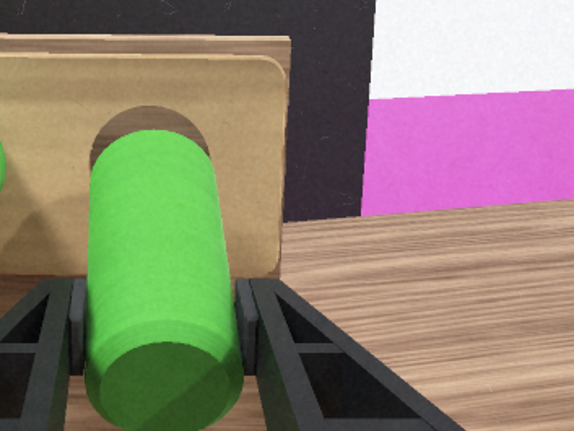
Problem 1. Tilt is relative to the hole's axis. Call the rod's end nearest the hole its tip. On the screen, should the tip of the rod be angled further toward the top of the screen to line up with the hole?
No

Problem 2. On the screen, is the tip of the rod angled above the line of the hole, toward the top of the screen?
Yes

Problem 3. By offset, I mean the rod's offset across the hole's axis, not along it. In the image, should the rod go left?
Yes

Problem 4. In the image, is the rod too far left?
No

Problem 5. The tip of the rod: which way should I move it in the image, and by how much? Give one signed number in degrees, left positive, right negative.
-4°

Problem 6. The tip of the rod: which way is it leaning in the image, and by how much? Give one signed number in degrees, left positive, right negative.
4°

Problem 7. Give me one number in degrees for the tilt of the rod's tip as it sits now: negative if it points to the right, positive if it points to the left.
+4°
